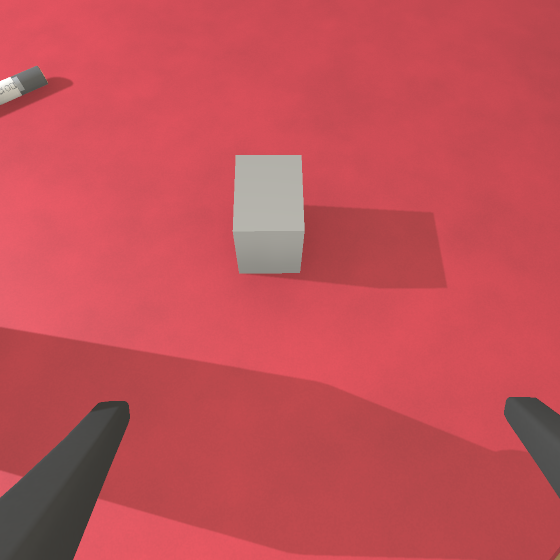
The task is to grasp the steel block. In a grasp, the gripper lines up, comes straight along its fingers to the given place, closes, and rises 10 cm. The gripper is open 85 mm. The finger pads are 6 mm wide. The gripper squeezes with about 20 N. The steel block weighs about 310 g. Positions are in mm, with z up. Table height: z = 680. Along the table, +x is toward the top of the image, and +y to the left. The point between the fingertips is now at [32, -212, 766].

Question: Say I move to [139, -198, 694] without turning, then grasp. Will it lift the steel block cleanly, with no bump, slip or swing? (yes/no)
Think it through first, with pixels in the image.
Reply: Open fingertips: [174, 205] and [356, 204]
Their height above the table: 14 mm
Way in: clear.
The fingers overlap it by 36 mm from their tips.
Width at the pads: 28 mm
Once gripped, the pads press on it head-on.
Weight: about 310 g
Center of mass: [269, 216]
The pads can hold that.
Answer: yes

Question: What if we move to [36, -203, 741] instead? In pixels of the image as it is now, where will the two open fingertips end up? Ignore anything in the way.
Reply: [122, 413] and [427, 410]

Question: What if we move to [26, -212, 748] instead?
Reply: [146, 448] and [477, 444]
